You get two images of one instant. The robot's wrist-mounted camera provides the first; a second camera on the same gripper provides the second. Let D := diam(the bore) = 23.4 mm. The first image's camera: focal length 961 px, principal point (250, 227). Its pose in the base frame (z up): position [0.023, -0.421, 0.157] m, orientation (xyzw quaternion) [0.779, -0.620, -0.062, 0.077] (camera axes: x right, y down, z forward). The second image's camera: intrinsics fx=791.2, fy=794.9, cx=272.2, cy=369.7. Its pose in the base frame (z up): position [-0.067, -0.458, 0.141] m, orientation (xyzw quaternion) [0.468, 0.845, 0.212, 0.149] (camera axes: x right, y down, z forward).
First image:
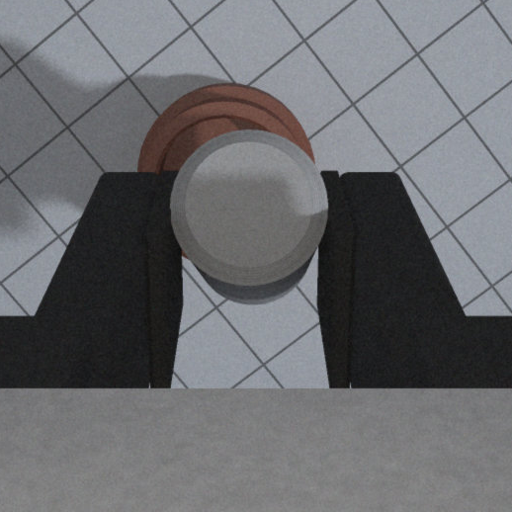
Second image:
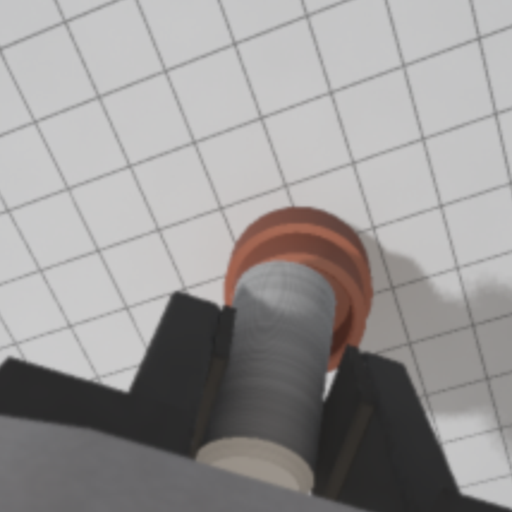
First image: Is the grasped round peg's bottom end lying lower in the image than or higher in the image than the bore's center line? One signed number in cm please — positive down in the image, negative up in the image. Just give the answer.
0.9
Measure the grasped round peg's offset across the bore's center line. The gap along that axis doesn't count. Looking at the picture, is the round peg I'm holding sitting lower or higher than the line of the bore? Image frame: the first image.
lower
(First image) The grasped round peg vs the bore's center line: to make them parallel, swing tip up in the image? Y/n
Yes
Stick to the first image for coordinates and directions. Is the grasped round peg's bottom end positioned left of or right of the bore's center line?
Right
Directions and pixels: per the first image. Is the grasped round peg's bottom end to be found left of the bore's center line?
No
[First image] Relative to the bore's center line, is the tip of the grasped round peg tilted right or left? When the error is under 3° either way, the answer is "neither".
neither
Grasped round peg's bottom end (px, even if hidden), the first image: (253, 247)
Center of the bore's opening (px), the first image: (225, 186)
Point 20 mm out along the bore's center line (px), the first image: (221, 206)
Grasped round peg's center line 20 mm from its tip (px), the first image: (251, 231)
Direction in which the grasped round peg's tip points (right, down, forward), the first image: [0.02, 0.14, 0.99]
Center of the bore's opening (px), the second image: (296, 319)
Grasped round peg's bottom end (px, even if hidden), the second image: (286, 292)
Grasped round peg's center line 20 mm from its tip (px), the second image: (271, 370)
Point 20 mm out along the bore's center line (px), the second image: (293, 367)
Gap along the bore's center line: 0.9 cm
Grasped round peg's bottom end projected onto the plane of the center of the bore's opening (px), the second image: (288, 274)
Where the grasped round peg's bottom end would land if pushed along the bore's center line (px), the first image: (253, 236)
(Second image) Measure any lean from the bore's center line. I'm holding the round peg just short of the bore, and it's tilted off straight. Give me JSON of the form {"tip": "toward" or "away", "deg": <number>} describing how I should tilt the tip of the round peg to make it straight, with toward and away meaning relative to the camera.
{"tip": "away", "deg": 19}
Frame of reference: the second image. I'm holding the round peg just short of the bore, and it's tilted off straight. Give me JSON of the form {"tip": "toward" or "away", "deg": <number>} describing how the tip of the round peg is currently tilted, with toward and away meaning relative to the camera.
{"tip": "toward", "deg": 19}
